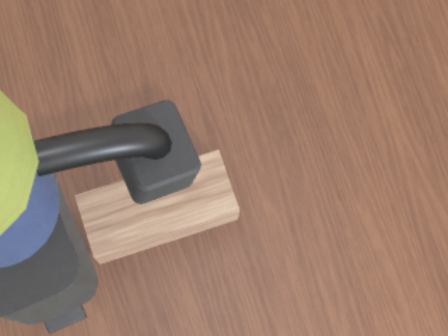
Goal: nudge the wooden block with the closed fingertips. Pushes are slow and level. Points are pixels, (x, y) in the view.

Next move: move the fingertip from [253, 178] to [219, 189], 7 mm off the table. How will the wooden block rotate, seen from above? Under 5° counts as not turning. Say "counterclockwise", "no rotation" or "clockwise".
no rotation

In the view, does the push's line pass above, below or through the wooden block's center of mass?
Through it

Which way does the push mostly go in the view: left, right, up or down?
left
